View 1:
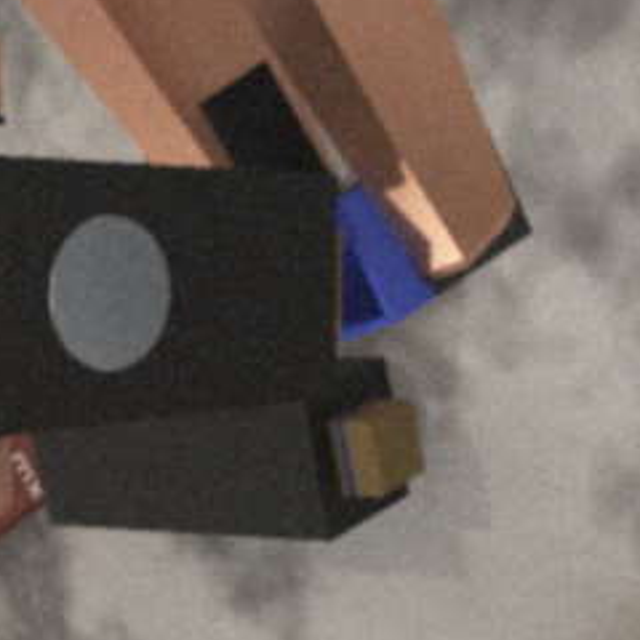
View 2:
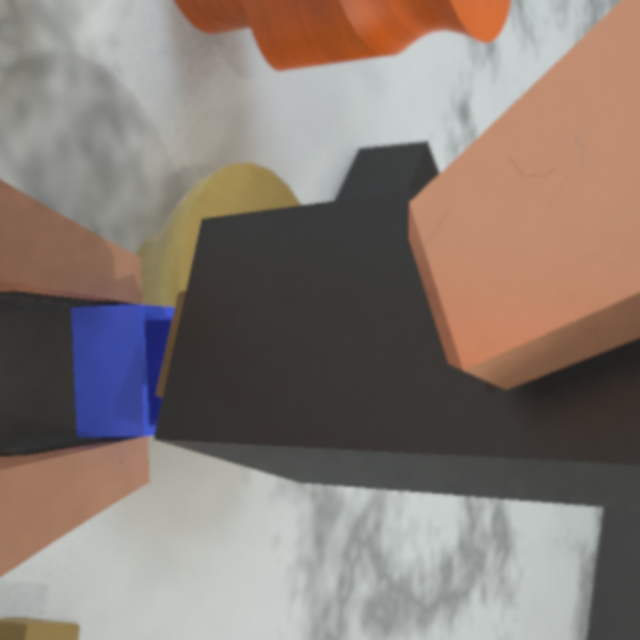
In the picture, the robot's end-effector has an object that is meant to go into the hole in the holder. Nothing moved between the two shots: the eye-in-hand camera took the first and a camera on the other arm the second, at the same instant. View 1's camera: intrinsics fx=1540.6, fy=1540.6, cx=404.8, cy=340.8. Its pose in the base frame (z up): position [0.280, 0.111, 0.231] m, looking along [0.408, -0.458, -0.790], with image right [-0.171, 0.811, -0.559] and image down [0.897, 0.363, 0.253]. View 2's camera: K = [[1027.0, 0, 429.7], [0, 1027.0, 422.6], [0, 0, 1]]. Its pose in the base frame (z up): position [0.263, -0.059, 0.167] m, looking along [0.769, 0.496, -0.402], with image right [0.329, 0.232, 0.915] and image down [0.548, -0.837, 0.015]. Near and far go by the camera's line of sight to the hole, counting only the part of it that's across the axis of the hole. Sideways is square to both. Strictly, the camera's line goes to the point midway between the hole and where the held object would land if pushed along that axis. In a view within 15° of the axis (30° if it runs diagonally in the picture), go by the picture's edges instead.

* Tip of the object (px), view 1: (301, 281)
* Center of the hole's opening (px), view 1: (319, 280)
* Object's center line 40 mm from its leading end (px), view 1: (44, 287)
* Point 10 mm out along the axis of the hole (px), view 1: (274, 305)
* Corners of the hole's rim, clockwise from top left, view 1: (255, 244), (337, 211), (385, 316), (302, 345)
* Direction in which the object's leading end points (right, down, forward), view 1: [0.62, -0.05, 0.78]
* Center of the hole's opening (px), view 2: (176, 369)
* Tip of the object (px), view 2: (204, 359)
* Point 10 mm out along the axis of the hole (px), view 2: (242, 368)
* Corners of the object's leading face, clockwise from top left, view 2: (177, 295), (249, 327), (230, 419), (155, 393)
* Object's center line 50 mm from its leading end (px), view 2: (525, 353)
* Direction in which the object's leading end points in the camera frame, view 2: [-0.81, -0.03, 0.59]
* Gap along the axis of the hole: 5.1 mm
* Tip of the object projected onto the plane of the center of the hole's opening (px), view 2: (171, 360)
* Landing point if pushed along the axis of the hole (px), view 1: (323, 268)

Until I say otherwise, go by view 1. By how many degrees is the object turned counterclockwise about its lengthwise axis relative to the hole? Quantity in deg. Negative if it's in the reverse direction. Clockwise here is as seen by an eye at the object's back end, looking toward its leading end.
-18

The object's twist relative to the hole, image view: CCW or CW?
CW

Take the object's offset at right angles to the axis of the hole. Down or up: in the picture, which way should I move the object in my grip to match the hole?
down

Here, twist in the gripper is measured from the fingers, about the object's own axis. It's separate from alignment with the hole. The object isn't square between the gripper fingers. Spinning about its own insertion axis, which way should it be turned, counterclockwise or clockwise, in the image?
counterclockwise

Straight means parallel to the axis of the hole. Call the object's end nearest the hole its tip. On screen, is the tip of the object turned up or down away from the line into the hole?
down

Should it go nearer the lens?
No

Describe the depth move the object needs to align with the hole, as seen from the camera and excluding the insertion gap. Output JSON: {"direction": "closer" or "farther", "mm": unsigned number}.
{"direction": "farther", "mm": 1.5}
